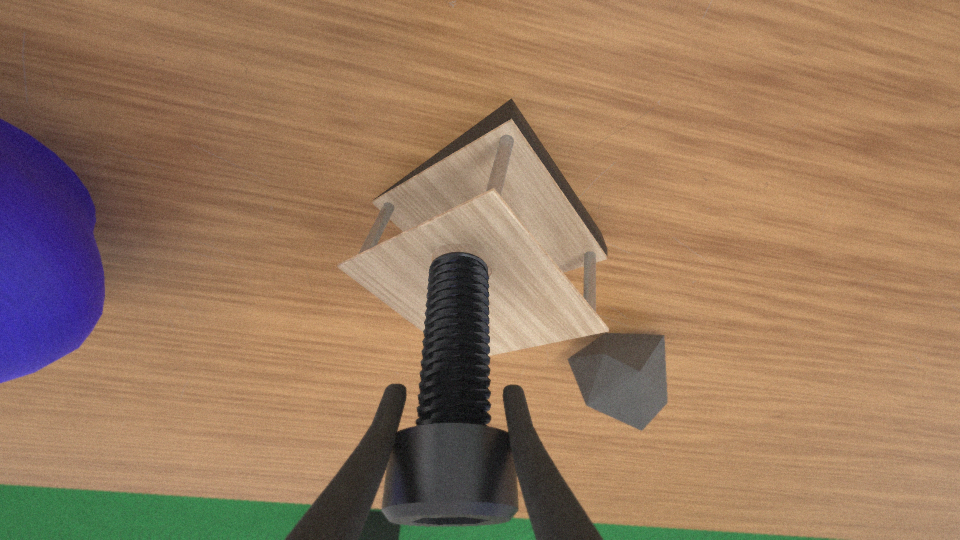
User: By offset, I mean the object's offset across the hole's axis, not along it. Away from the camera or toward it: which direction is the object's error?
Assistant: Toward the camera.
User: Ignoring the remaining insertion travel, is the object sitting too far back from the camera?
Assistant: No.
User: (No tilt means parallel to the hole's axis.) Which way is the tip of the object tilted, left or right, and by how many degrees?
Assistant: Left, 11 degrees
